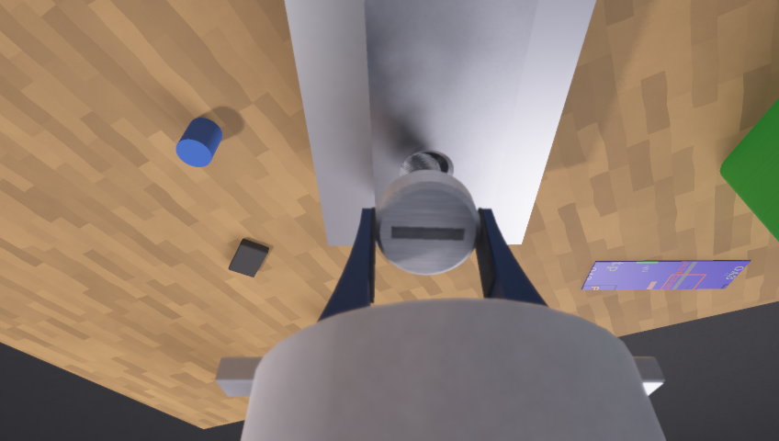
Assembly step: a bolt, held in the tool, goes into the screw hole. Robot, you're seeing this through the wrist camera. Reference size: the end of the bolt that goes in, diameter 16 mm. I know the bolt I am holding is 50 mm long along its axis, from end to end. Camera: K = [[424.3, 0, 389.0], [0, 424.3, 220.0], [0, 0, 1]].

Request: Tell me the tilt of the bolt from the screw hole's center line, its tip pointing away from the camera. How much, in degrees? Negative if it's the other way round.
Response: 18

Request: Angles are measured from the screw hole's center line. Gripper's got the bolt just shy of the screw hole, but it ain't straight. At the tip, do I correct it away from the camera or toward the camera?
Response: Toward

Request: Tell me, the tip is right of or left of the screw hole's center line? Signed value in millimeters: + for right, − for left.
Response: -3.0

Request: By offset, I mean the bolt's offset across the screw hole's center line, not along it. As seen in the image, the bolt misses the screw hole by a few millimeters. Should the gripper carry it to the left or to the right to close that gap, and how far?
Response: To the right, 3.0 mm

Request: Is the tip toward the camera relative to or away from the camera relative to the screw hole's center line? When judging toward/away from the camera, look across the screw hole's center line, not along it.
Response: toward

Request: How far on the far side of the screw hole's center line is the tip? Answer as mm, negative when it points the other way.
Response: -3.3

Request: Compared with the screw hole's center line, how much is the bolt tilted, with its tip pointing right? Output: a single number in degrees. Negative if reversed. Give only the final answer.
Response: -1

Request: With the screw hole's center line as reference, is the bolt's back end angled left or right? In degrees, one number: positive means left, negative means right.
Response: -1
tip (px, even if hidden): (419, 172)
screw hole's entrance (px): (427, 171)
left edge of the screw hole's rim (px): (406, 173)
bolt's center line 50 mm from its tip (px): (427, 232)
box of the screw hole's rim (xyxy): [406, 154, 448, 187]
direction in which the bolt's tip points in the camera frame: [0.02, -0.45, 0.89]
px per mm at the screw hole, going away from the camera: 2.0
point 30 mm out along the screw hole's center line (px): (432, 225)
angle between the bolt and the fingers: 21 degrees
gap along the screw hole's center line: 3.9 mm
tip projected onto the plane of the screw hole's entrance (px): (419, 165)
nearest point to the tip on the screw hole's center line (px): (428, 177)
